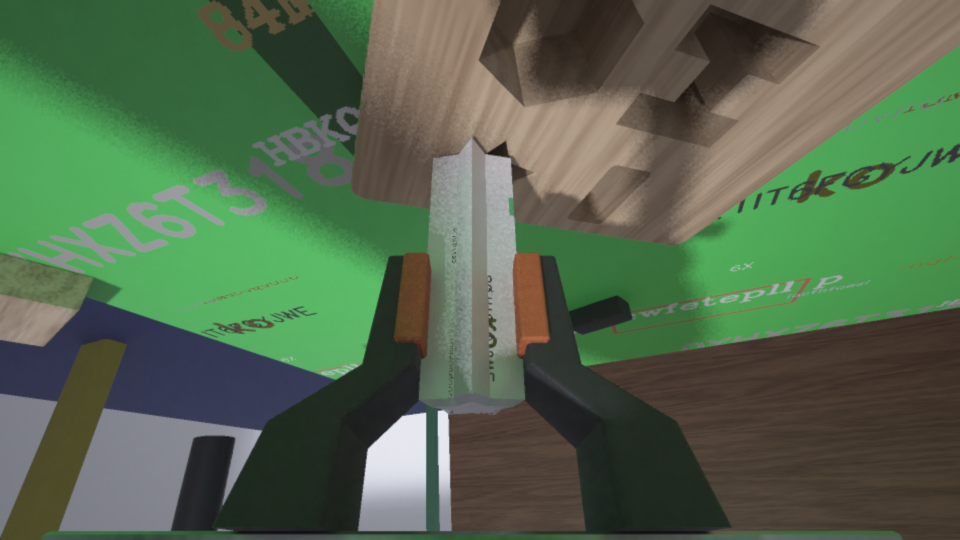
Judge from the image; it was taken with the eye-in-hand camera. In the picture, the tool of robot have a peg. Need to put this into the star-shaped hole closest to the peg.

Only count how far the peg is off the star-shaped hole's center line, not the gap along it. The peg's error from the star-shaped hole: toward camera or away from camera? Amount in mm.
Toward camera, 6 mm.

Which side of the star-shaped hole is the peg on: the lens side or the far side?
the lens side

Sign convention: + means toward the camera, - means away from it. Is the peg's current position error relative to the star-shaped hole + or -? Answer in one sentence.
The error is +.

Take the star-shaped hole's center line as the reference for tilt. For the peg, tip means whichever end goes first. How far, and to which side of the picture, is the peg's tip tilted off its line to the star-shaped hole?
3° to the right

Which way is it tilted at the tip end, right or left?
right

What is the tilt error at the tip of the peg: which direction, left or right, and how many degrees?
Right, 3°

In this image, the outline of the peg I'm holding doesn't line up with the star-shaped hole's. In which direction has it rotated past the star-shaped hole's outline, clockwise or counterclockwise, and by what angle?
Counterclockwise, 19°.

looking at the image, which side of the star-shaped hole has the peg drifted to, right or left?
left

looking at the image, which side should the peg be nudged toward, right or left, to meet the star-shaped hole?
right

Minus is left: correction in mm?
4 mm
